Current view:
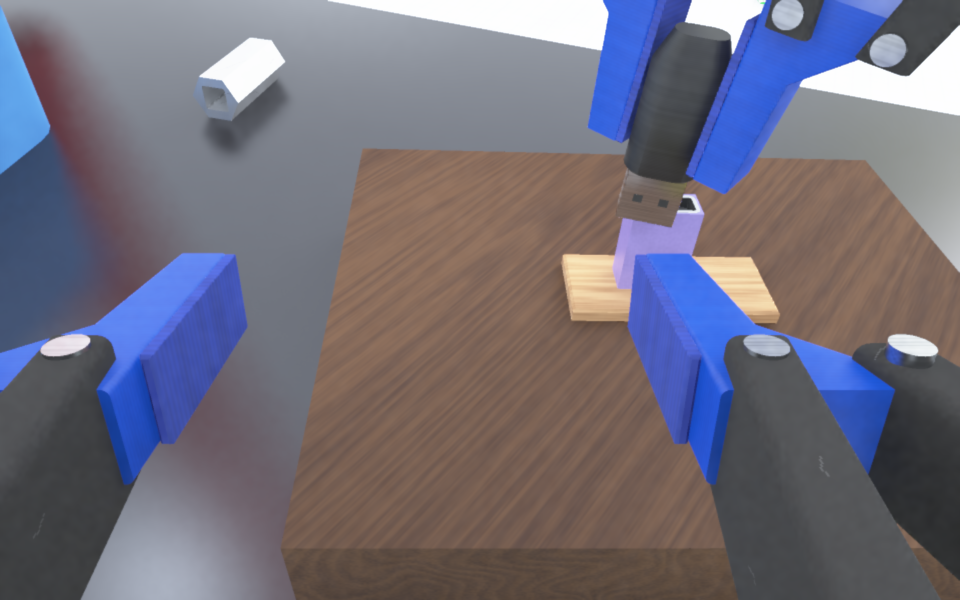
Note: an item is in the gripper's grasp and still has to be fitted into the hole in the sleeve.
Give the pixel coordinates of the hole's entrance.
(665,203)

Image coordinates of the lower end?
(643,216)

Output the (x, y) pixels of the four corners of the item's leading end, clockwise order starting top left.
(616,205), (671,216), (671,228), (614,217)

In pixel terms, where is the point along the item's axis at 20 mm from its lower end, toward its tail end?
(670,133)

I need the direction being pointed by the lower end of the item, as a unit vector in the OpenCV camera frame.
[-0.09, 0.72, 0.69]

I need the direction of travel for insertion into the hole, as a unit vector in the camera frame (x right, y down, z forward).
[-0.04, 0.74, 0.67]

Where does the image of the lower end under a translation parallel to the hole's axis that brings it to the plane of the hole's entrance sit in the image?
(643,218)

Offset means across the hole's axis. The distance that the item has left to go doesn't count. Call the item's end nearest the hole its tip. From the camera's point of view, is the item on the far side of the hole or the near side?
The near side

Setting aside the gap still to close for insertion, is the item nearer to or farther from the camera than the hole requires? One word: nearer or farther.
nearer

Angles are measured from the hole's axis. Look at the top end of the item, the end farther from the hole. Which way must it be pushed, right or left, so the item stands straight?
Left

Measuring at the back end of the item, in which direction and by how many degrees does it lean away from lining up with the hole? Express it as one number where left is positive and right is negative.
-4°

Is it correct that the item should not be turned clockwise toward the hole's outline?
Yes

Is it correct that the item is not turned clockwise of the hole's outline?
No

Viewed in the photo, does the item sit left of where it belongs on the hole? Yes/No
Yes

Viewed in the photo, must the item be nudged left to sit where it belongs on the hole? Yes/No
No

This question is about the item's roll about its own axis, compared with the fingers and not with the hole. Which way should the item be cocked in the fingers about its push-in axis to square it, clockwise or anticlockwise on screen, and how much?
clockwise, 27°

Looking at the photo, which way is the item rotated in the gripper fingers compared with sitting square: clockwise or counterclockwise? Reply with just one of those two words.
counterclockwise
